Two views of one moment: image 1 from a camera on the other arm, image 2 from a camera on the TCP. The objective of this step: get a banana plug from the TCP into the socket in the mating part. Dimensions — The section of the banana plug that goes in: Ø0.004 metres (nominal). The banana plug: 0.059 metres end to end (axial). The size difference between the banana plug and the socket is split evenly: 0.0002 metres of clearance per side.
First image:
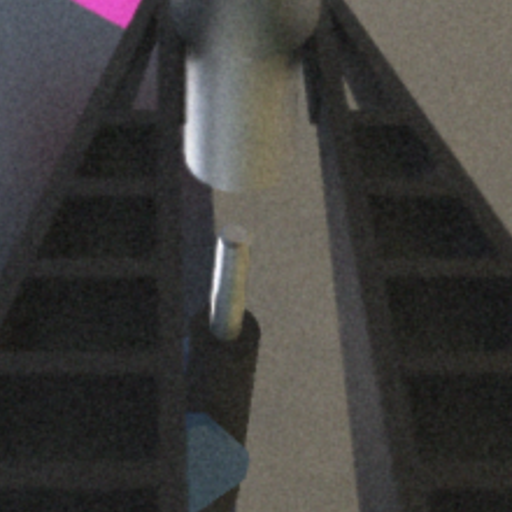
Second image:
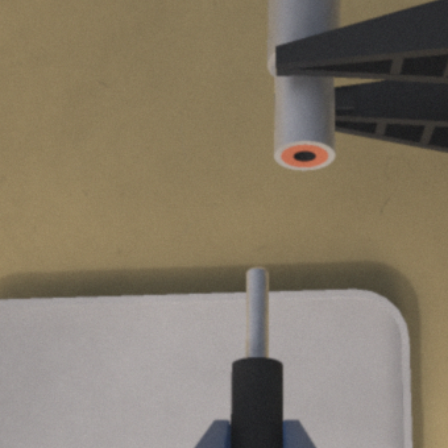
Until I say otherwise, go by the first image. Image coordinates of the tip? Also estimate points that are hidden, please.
(236, 233)
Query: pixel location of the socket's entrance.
(240, 151)
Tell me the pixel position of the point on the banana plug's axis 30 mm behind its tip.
(218, 389)
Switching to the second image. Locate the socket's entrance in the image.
(304, 156)
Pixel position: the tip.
(257, 269)
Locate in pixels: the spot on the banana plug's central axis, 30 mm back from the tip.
(257, 433)
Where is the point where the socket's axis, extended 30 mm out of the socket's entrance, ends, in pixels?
(304, 307)
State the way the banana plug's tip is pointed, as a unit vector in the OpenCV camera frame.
[0.01, -0.93, 0.36]
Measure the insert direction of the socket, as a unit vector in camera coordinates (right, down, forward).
[0.02, -0.95, 0.31]
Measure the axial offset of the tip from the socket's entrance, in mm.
22.8 mm
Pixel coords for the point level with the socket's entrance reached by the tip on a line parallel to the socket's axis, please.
(259, 156)
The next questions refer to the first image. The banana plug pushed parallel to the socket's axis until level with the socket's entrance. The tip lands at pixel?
(240, 94)
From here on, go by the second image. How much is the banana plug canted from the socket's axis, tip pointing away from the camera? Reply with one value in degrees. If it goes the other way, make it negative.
3
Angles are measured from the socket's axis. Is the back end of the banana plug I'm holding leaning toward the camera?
Yes.
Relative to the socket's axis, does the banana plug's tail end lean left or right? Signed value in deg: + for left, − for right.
-1
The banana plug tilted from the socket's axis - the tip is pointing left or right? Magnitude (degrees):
Left, 1 degree
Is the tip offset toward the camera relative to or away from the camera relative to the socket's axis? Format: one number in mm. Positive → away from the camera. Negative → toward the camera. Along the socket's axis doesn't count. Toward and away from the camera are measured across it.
0.3
